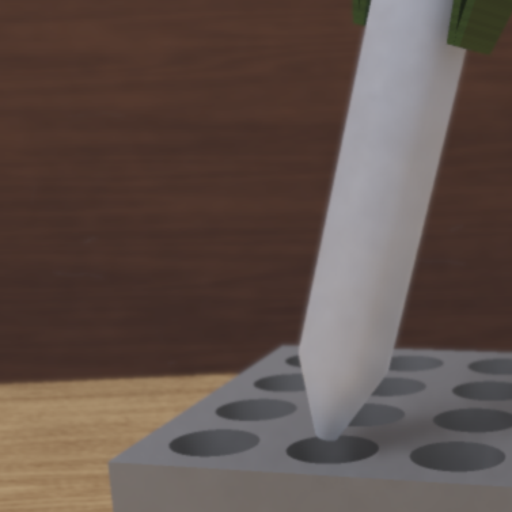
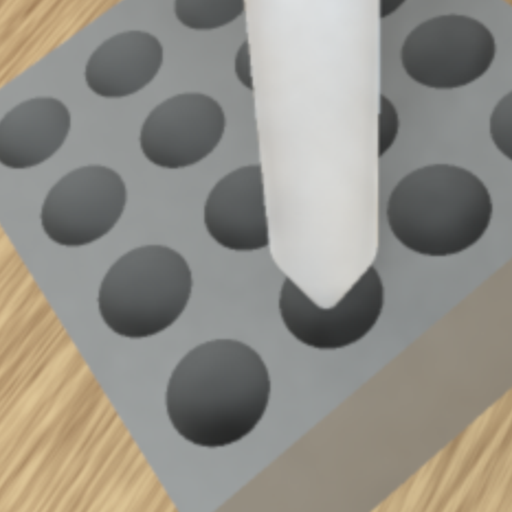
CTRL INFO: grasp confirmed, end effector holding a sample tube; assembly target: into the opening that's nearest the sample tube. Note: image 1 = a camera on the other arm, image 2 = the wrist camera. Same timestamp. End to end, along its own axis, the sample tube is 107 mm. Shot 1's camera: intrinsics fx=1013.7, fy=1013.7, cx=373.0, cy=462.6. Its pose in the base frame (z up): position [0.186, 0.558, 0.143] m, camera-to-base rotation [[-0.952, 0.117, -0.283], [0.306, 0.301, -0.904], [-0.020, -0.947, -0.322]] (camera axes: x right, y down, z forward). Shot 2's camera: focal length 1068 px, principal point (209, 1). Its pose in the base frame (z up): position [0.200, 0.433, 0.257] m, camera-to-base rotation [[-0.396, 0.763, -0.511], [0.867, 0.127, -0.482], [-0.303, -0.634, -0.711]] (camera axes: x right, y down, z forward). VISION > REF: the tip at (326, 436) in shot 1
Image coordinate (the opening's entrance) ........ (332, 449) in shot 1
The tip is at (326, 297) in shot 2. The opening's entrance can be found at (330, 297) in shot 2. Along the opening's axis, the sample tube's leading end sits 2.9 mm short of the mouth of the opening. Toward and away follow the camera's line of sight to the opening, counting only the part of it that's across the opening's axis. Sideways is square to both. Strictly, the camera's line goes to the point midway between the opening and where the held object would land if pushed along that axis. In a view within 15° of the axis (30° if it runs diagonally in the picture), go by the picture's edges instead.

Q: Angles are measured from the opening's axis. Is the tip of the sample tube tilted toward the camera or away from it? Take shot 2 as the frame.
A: toward
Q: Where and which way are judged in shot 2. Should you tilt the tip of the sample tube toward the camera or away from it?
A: away
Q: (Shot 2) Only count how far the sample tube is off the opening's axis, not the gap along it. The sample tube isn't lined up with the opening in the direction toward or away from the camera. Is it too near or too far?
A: Too near
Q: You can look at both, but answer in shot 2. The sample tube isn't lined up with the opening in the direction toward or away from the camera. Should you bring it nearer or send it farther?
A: Farther
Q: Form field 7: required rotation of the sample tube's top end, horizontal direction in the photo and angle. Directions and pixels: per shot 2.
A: Left, 14.0°
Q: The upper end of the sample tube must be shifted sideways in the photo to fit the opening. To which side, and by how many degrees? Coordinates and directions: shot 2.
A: Left, 14.0°
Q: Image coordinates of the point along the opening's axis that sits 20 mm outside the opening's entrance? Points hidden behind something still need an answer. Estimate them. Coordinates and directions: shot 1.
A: (329, 353)
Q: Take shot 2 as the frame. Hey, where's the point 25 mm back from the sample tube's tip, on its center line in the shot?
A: (321, 208)
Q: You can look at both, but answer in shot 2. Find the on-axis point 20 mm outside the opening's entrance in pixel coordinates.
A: (304, 245)
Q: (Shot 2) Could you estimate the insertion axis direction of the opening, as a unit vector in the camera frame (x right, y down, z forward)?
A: [0.30, 0.63, 0.71]
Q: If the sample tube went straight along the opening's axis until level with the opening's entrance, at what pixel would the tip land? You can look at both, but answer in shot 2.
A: (329, 304)
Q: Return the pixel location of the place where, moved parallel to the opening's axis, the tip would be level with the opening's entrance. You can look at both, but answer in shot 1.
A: (327, 450)
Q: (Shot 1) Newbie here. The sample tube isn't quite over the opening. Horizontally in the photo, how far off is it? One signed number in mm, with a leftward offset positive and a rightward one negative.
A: +1.1 mm
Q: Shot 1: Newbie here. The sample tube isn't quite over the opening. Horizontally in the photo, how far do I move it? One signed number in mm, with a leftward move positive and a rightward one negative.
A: -1.1 mm
